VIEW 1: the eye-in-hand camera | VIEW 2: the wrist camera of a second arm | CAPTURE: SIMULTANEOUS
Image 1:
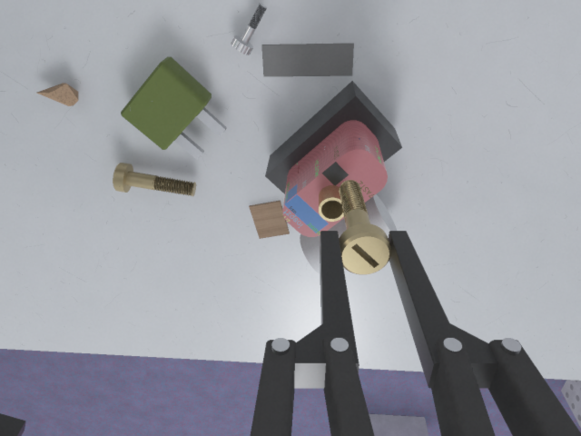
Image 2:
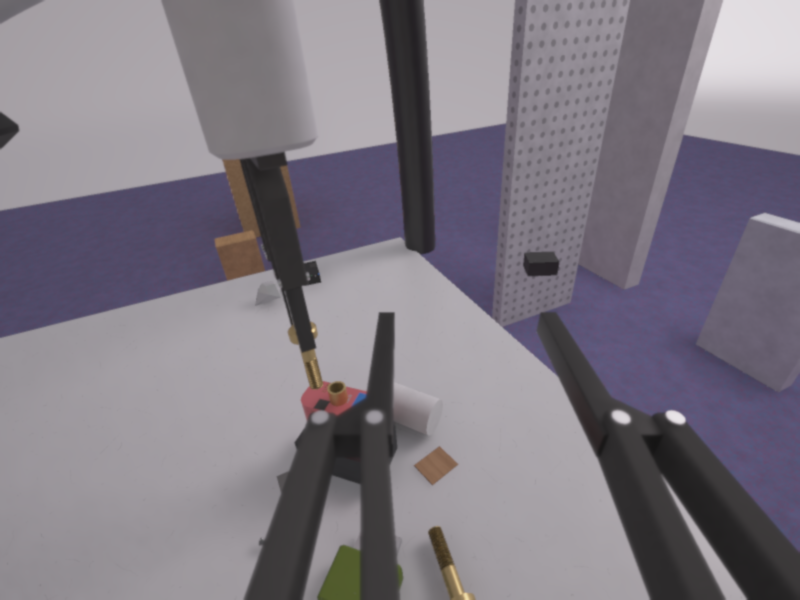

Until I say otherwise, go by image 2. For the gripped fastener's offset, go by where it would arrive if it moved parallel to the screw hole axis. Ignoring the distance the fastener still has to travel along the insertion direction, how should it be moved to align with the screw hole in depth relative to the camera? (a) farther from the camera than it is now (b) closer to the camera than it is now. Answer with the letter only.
b
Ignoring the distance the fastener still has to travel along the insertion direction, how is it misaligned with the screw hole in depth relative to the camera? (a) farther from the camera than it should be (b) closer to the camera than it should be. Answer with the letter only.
a
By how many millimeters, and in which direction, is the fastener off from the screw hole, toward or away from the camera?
5.5 mm away from the camera
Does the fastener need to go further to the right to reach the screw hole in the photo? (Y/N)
Y
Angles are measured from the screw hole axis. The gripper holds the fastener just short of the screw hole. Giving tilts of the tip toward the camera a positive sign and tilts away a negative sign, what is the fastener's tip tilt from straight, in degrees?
+3.2°
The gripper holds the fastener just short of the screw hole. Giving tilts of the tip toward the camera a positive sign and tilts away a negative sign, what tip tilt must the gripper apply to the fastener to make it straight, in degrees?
-3.2°
